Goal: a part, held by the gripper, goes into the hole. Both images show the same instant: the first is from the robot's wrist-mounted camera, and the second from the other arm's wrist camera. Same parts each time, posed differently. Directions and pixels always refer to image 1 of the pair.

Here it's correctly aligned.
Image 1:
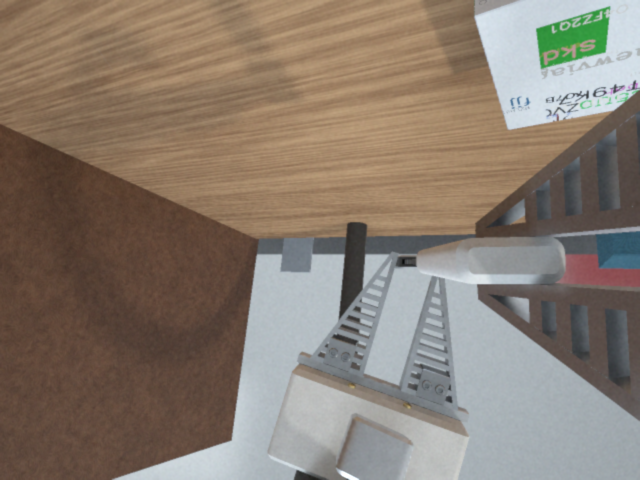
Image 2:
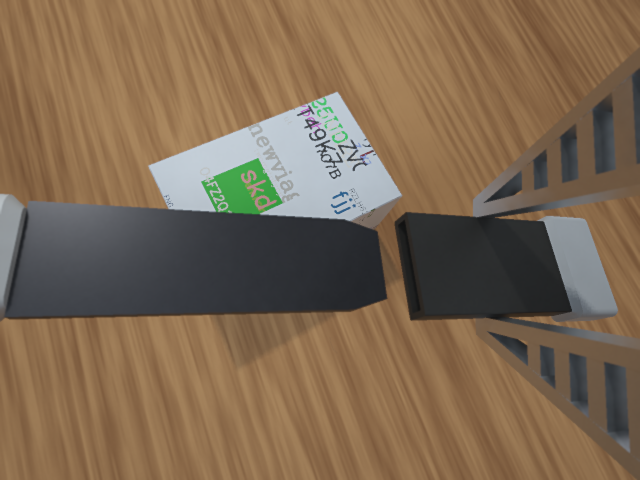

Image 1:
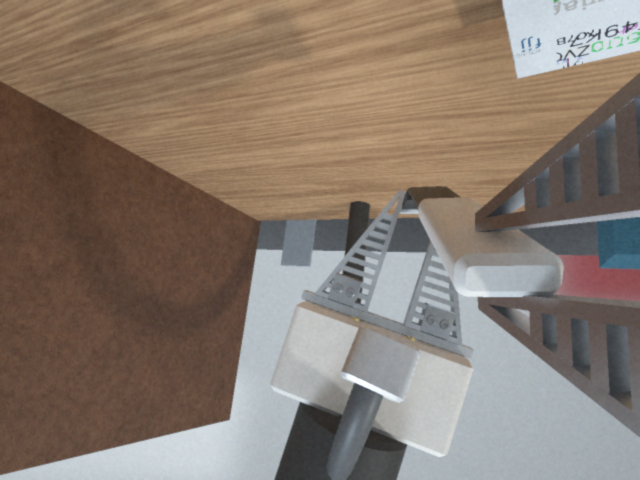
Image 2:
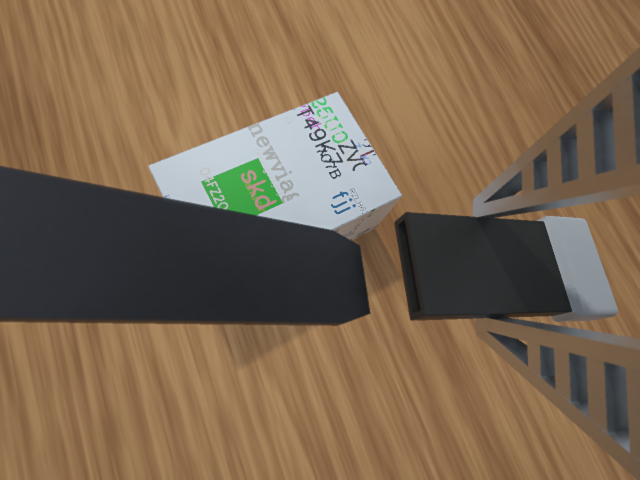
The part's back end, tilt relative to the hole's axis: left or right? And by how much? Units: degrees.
Left, 1°

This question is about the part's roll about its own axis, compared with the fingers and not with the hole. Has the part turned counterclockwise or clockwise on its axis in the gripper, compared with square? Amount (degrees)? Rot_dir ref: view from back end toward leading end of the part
0°

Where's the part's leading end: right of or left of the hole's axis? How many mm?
Left, 3 mm

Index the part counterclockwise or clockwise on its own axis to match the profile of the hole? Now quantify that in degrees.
Clockwise, 1°

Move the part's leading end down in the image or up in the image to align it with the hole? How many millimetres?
Down, 2 mm
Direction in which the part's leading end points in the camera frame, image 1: [0.14, -0.26, 0.96]

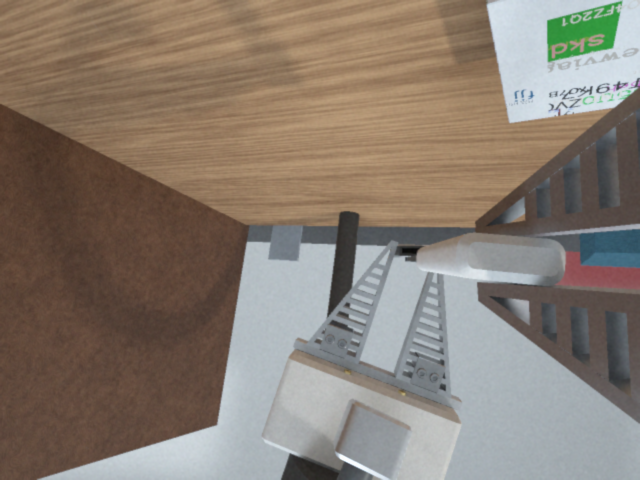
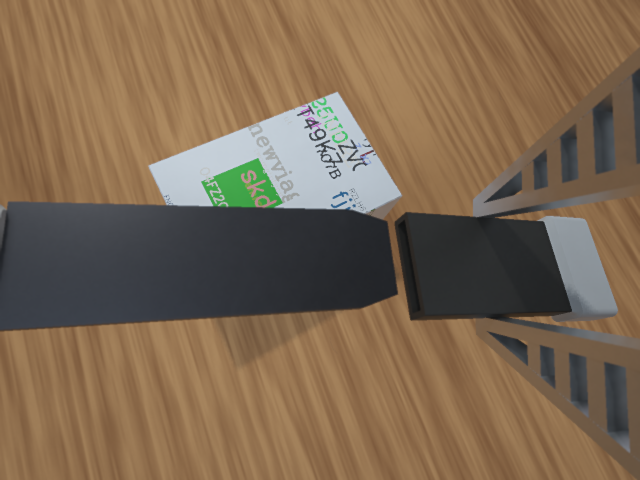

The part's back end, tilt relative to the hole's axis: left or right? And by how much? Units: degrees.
Left, 2°

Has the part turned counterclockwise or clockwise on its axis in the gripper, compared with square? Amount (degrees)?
Clockwise, 6°

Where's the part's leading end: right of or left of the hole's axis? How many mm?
0 mm

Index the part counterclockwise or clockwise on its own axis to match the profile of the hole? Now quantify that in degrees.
Counterclockwise, 4°

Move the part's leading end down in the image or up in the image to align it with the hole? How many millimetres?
Up, 6 mm
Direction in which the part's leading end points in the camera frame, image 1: [0.14, 0.06, 0.99]

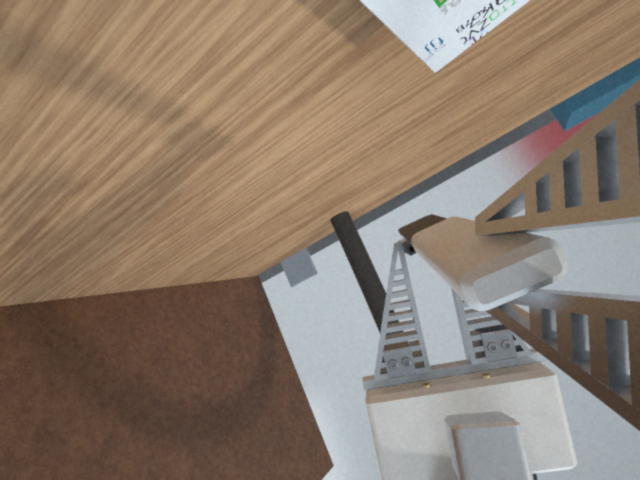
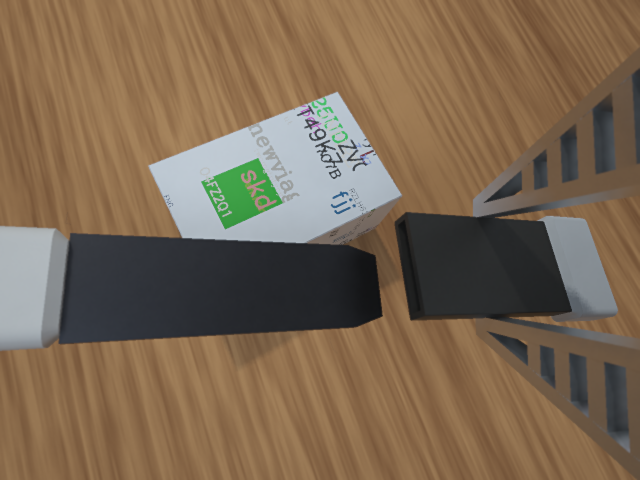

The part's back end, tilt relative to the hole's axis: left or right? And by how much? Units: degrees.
Right, 1°

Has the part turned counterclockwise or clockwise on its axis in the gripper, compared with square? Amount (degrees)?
Counterclockwise, 24°

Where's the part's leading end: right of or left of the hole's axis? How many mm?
Left, 8 mm

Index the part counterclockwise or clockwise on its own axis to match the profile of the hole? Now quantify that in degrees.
Counterclockwise, 5°

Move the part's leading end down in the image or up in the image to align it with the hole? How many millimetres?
Down, 10 mm
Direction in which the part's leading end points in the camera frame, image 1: [0.10, -0.12, 0.99]

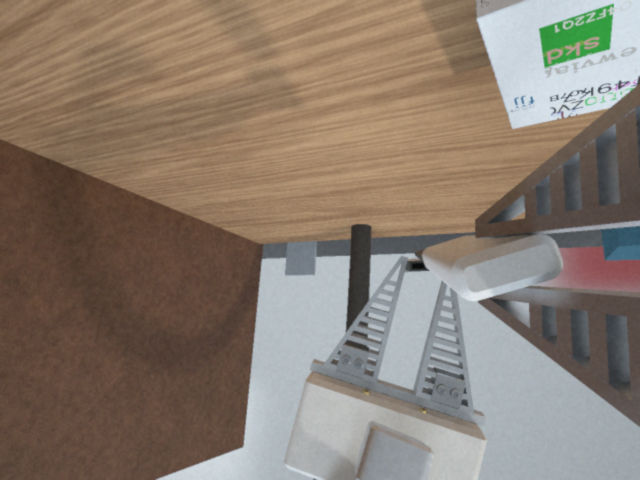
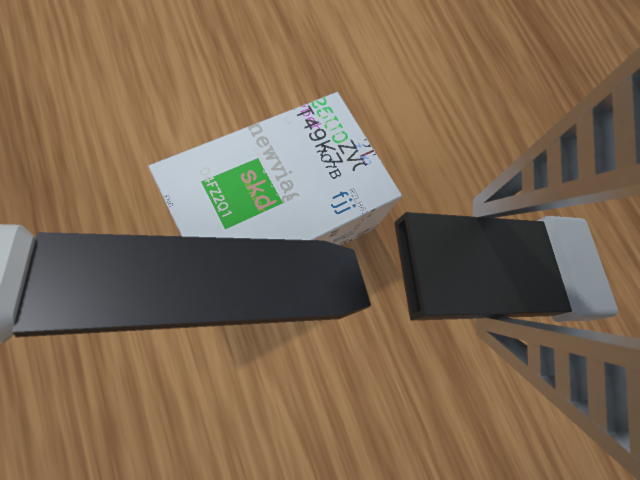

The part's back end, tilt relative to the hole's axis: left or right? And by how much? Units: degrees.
Left, 2°

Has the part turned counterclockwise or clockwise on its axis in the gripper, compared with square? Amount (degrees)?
Counterclockwise, 17°

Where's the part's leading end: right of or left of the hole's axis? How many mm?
Left, 1 mm

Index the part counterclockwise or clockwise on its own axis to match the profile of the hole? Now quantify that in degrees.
Clockwise, 15°

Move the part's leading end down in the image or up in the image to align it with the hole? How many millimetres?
Down, 10 mm
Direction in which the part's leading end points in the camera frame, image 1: [0.18, -0.01, 0.98]
